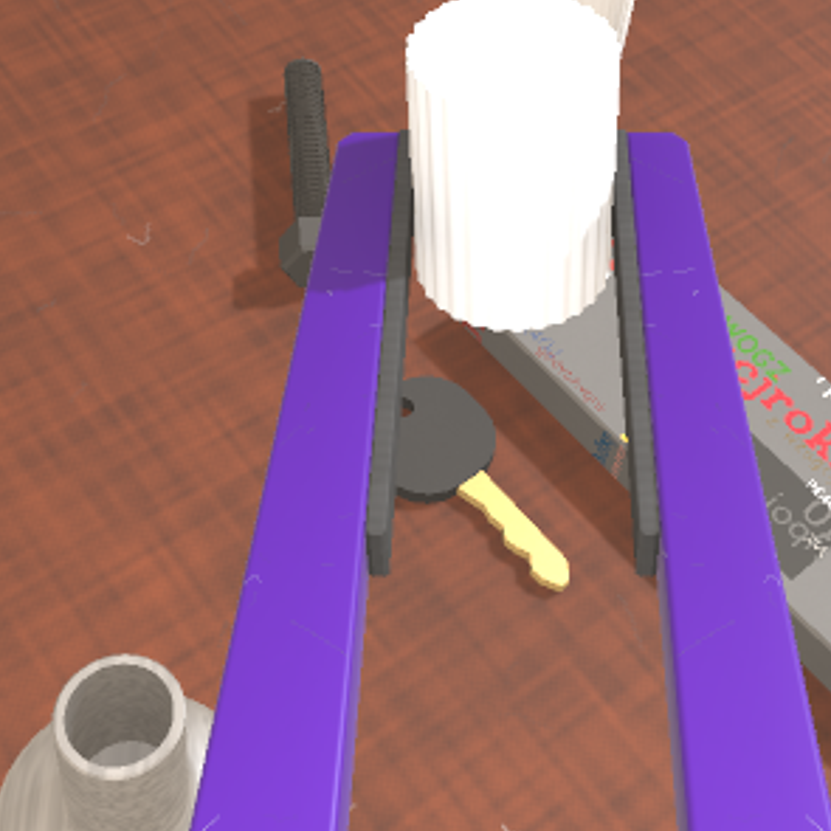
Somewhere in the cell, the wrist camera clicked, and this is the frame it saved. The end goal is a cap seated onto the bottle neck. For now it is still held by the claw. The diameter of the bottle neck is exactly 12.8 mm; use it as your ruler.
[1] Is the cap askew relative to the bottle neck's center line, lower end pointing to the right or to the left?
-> Right

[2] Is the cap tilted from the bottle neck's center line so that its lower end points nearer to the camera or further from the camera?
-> Nearer

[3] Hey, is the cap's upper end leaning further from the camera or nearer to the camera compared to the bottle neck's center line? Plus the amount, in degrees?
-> Further, 8 degrees

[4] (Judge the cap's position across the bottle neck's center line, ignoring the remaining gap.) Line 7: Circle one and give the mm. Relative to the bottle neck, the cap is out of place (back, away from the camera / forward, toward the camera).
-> Back, away from the camera, 21.1 mm

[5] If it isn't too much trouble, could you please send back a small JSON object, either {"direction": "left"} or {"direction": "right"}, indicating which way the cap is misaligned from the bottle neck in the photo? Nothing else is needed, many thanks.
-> {"direction": "right"}
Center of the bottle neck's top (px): (119, 714)
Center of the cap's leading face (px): (513, 262)
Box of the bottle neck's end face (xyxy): [51, 653, 185, 778]
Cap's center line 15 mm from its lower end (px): (513, 129)
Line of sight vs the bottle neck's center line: 25 degrees
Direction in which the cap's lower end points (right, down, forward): [0.00, 0.78, 0.62]
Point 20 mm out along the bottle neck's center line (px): (109, 617)

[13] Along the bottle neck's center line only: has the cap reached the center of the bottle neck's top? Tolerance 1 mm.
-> No
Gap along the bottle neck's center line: 47.5 mm
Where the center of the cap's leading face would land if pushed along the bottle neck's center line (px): (458, 536)
